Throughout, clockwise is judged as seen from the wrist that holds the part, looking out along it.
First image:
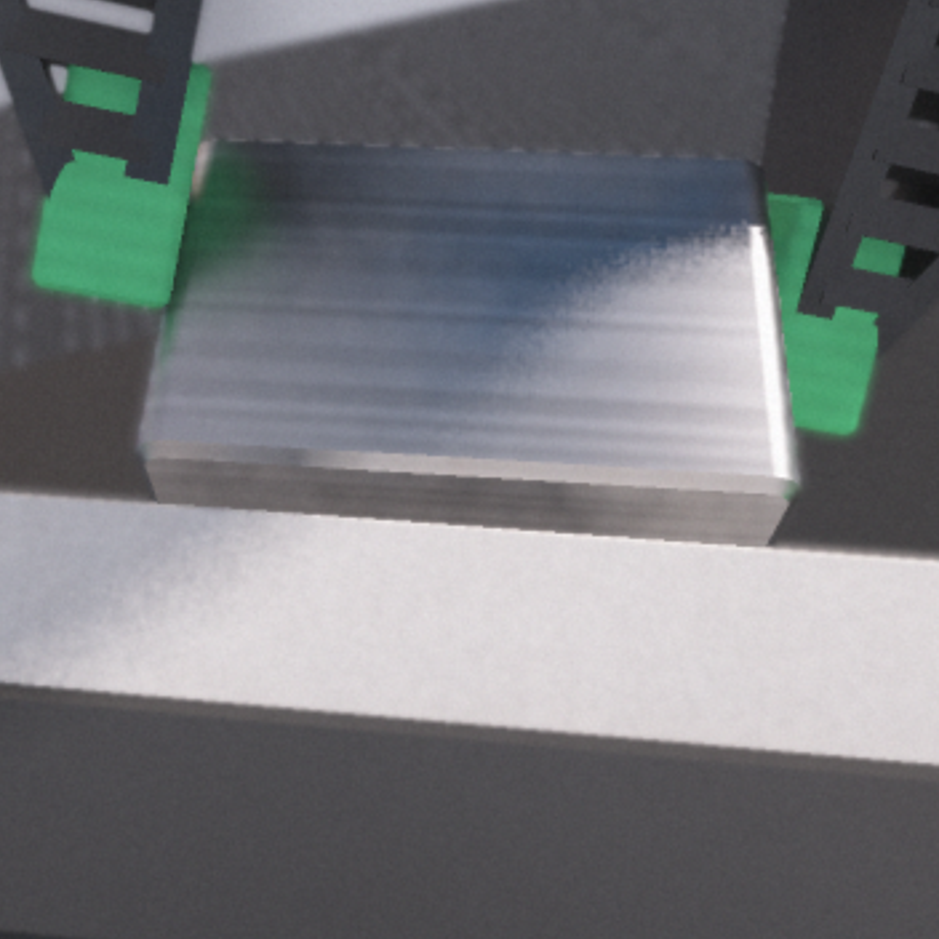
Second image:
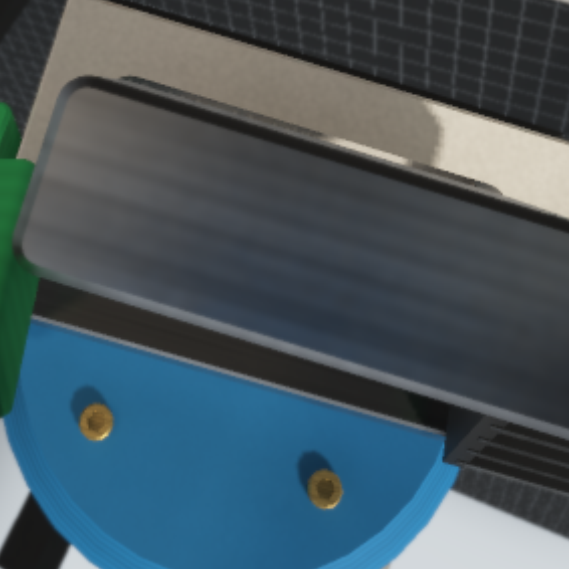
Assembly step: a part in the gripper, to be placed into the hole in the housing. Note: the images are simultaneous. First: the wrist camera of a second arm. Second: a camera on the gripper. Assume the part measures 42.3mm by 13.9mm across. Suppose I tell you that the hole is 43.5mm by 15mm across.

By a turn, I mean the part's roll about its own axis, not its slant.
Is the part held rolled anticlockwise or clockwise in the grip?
Clockwise
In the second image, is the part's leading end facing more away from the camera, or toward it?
Away
